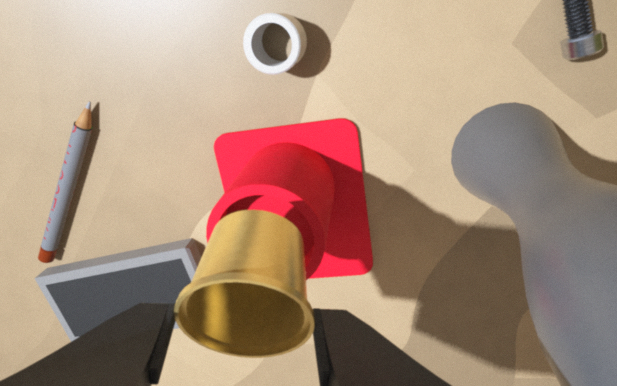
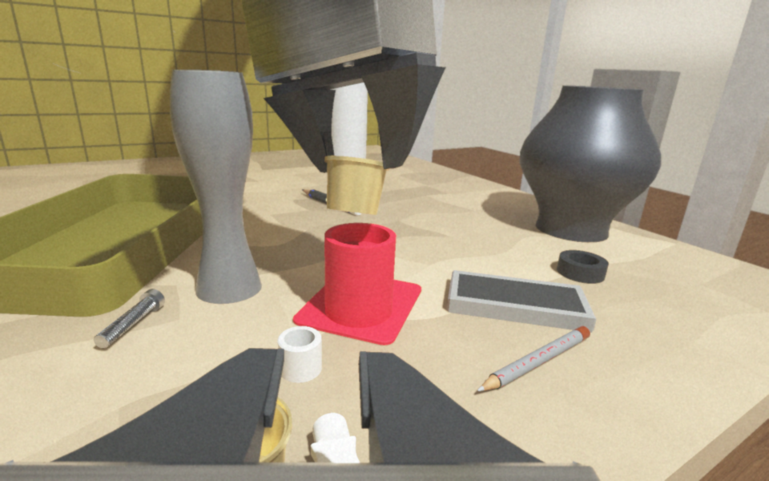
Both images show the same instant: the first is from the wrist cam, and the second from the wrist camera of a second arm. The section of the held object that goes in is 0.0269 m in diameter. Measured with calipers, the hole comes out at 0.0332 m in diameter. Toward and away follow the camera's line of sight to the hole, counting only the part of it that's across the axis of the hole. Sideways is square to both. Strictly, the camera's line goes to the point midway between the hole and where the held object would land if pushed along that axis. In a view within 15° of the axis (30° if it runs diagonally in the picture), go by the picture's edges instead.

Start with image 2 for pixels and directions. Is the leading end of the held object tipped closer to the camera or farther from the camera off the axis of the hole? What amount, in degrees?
closer, 18 deg

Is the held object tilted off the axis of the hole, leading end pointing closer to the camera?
yes

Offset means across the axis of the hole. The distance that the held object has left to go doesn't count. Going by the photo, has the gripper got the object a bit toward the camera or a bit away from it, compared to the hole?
A bit toward the camera, 5.8 mm.

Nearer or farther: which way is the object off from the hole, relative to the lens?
Nearer

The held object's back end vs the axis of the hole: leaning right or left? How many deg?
right, 6 deg

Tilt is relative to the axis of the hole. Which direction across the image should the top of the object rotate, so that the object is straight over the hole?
Left

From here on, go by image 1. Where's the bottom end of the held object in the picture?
(257, 242)

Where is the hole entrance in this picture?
(264, 240)

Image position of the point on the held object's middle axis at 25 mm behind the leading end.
(245, 316)

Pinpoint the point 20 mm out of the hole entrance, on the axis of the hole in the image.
(250, 273)

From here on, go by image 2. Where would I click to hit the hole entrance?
(360, 234)

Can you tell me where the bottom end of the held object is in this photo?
(351, 211)

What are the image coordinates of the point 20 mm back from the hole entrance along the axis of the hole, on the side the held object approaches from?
(361, 200)

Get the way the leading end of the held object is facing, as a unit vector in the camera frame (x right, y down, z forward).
[-0.12, 0.99, 0.05]

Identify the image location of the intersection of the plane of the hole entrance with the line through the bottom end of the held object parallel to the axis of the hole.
(351, 238)

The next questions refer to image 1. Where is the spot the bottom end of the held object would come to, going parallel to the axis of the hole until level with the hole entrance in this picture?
(268, 220)

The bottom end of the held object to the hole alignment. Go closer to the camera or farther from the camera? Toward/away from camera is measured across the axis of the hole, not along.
farther

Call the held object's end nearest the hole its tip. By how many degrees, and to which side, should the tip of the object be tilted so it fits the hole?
11° to the right
